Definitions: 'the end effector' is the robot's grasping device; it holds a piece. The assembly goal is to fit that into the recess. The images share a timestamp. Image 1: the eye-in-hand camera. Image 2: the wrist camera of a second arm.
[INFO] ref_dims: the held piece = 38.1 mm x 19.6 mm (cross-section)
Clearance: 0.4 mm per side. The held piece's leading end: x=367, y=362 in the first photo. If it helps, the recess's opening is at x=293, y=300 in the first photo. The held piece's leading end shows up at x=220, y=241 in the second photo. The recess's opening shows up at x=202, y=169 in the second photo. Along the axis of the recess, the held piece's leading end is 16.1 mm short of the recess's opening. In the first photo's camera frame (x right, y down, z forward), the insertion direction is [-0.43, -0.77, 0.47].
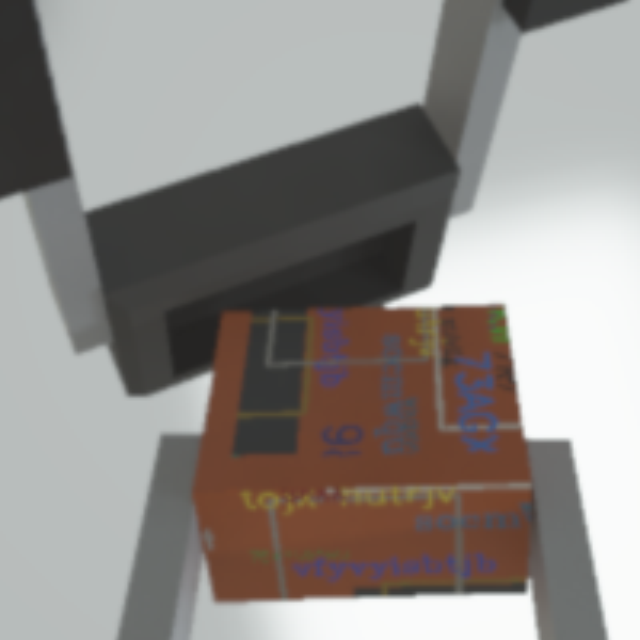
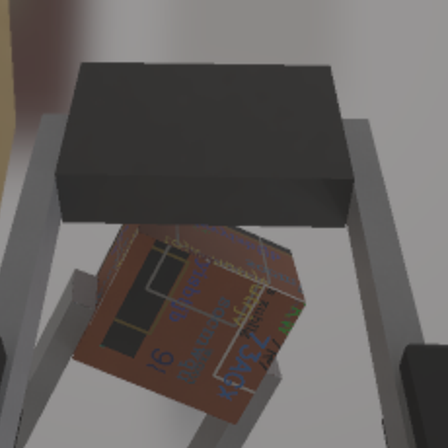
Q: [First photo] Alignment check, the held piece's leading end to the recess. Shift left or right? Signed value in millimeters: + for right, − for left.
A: -5.4
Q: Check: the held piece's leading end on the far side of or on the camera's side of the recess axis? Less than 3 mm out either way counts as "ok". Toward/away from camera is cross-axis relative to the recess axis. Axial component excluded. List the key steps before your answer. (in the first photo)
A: The first photo: leading end at x=367, y=362, recess at x=293, y=300
The second photo: leading end at x=220, y=241, recess at x=202, y=169
Let g be the gap along the axis, d the offset away from the first photo's camera, and s the offset to the right in the first photo
s ≈ 5.4 mm
In the first photo it looks 12.4 mm out along the axis: 0.89 g + 0.45 d - 0.01 s = 12.4
In the second photo it looks 14.9 mm out along the axis: 0.66 g - 0.72 d + 0.2 s = 14.9
Solving: g = 16.2 mm, d = -4.4 mm
Final answer: Camera's side
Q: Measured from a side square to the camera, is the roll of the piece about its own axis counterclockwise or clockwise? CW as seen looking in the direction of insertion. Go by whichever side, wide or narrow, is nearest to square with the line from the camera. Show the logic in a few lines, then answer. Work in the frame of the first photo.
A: Across its leading end, its midline runs from x=231, y=366 to x=505, y=357
Square to the camera, that would run from x=230, y=360 to x=504, y=363
So it's rolled about 3° counterclockwise
Final answer: Counterclockwise
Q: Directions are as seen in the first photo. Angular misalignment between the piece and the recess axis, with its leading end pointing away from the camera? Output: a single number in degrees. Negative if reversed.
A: 29
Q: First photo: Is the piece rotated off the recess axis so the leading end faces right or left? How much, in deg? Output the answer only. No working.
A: Right, 19°
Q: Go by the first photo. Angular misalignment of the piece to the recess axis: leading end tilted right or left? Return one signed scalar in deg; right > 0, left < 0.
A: 19
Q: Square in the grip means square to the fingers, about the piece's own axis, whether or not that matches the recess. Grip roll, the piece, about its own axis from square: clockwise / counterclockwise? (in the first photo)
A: Counterclockwise
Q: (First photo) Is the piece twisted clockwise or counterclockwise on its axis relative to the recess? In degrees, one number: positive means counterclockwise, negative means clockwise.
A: 2
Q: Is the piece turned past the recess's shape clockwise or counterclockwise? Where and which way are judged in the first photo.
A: counterclockwise
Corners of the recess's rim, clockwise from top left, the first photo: x=164, y=311, x=417, y=219, x=403, y=290, x=173, y=377
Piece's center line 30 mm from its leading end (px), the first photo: x=365, y=531
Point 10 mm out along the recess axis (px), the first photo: x=321, y=355
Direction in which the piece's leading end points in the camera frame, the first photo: [0.00, -0.58, 0.82]
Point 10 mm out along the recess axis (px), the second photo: x=201, y=201
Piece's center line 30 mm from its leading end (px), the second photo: x=160, y=352
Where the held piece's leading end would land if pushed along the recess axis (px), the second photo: x=222, y=191
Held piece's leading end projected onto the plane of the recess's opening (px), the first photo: x=320, y=271
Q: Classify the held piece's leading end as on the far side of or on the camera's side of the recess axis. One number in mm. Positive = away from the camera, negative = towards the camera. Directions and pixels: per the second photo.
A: -5.5
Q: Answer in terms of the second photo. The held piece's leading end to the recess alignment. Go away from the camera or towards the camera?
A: Away
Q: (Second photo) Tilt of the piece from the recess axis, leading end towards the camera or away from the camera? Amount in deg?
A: Away, 24°
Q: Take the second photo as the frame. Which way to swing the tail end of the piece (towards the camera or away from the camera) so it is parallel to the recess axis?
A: Away
